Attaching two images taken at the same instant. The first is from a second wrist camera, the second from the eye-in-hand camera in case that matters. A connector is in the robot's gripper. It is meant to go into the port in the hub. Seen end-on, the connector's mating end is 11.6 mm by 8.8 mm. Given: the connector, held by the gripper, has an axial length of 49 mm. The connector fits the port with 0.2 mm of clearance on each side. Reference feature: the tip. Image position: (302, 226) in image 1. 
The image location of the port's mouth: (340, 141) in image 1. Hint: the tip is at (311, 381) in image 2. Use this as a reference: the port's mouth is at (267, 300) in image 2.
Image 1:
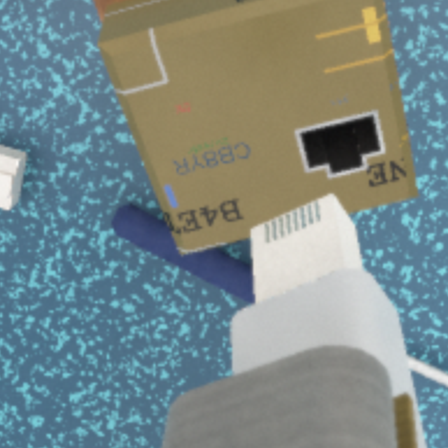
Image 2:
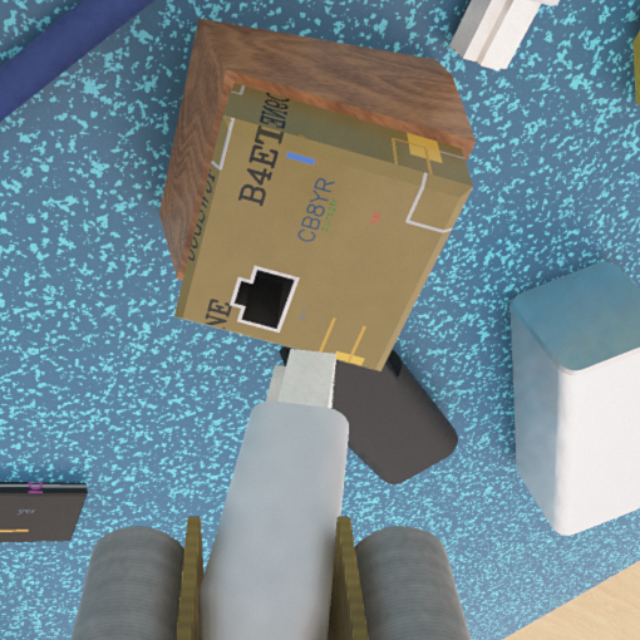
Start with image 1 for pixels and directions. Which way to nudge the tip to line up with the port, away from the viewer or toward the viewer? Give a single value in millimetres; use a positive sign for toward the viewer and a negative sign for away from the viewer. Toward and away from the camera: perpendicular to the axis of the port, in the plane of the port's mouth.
-7.1
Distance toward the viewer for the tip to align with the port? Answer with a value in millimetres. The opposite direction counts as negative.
-7.1
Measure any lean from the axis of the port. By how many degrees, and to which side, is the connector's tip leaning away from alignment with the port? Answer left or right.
2.4 degrees, right
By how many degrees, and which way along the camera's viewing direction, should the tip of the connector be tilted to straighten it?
5.8° away from the camera
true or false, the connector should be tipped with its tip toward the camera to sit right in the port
false
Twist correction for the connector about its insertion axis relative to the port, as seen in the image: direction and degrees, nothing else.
clockwise 15.1°
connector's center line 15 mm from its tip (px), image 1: (314, 317)
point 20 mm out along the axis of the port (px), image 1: (362, 218)
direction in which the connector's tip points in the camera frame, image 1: [-0.11, -0.64, 0.76]
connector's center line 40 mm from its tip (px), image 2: (265, 622)
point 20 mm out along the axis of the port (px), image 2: (256, 372)
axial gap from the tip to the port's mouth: 27.6 mm
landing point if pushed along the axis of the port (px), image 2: (317, 277)
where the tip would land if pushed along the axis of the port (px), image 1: (283, 115)
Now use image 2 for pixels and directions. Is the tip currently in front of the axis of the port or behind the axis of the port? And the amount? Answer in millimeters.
in front, 6.2 mm
